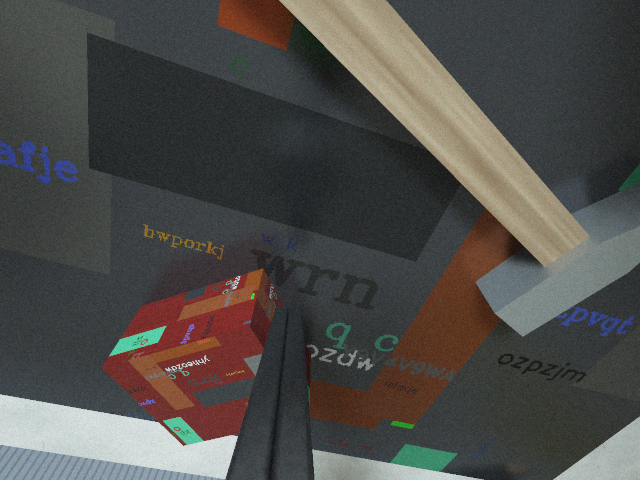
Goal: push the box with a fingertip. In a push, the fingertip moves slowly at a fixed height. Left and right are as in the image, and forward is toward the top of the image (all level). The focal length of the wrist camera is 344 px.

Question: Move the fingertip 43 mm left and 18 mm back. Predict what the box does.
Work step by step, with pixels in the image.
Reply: The push goes from [289, 321] to [189, 353].
In the image, it goes mostly left.
The center of mass is at [222, 359]. Projected to the push's height, it's at [214, 385].
The push's line passes above the center of mass.
Pushing left, above the center of mass, turns it counterclockwise.
Answer: It slides, and turns counterclockwise by about 30° (seen from above).

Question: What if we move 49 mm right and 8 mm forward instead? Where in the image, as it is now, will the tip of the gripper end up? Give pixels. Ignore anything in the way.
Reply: [416, 305]
